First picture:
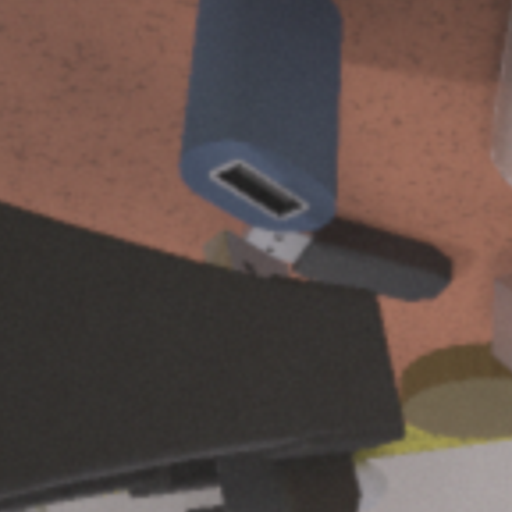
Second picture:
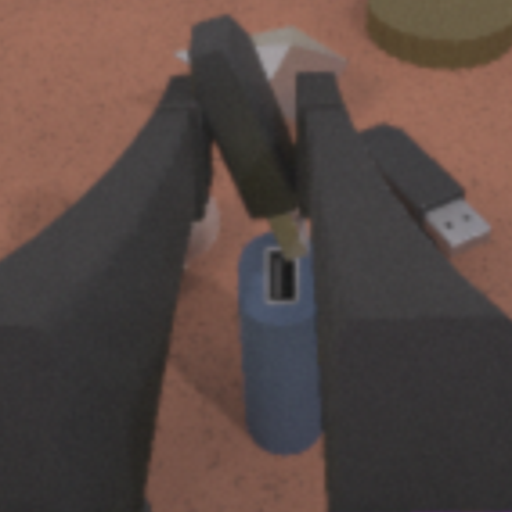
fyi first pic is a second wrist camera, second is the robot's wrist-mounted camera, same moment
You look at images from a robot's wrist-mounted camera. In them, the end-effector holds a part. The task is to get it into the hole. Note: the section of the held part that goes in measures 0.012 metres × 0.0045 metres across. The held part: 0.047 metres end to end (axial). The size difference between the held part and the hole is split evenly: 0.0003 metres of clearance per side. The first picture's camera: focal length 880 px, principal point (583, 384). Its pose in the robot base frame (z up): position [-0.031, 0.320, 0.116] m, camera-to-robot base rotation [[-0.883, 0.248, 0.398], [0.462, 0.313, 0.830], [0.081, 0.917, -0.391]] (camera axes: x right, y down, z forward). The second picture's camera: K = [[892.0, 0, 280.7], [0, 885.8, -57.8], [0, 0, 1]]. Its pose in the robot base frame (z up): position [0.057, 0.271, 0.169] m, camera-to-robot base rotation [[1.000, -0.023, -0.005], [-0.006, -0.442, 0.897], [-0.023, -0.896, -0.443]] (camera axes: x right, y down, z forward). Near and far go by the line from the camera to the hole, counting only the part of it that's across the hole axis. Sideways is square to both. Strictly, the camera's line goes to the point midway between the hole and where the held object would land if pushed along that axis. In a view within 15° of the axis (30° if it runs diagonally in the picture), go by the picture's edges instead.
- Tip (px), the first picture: (246, 254)
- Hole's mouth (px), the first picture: (260, 191)
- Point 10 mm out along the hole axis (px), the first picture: (256, 250)
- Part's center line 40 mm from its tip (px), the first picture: (294, 495)
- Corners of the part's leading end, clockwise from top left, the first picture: (201, 244), (224, 226), (289, 263), (267, 280)
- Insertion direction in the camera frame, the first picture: [-0.08, -0.92, 0.39]
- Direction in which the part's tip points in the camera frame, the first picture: [-0.33, -0.80, 0.49]
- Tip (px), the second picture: (296, 234)
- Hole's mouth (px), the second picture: (281, 274)
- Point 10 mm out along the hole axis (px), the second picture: (280, 235)
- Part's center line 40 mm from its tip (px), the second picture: (223, 66)
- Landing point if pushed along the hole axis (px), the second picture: (297, 270)
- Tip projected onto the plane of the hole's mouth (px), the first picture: (251, 201)

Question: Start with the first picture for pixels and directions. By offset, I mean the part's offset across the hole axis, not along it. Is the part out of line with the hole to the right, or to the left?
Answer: left

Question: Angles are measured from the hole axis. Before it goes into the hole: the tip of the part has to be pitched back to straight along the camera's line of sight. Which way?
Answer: Toward the lens

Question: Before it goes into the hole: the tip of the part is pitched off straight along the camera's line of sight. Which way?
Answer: Away from the lens

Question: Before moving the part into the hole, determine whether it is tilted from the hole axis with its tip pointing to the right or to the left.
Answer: Left

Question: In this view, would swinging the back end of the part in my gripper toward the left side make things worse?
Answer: No

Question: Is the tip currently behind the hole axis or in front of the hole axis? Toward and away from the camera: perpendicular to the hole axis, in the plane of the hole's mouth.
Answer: Behind
